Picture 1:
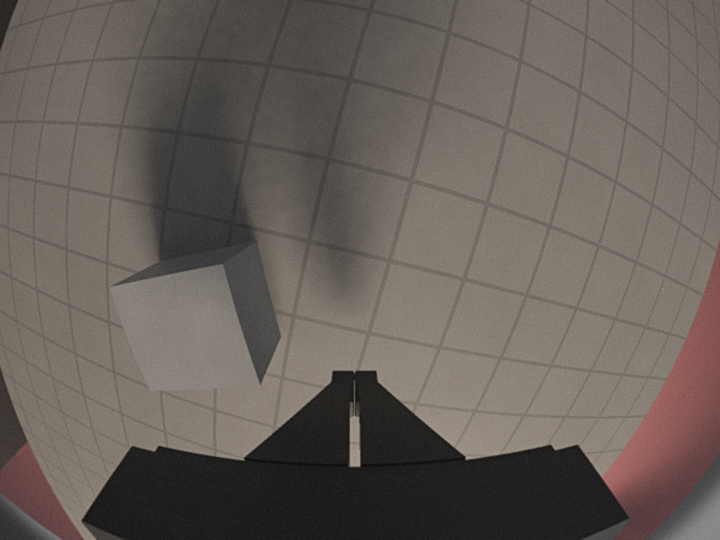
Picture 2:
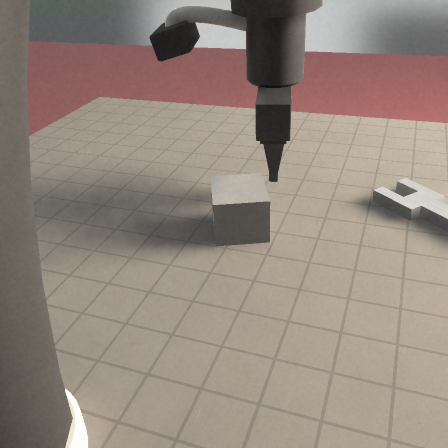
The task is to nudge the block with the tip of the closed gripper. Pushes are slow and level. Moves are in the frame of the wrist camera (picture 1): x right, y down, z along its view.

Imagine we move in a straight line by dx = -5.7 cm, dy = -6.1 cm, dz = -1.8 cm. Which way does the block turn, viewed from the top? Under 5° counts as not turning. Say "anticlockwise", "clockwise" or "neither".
anticlockwise
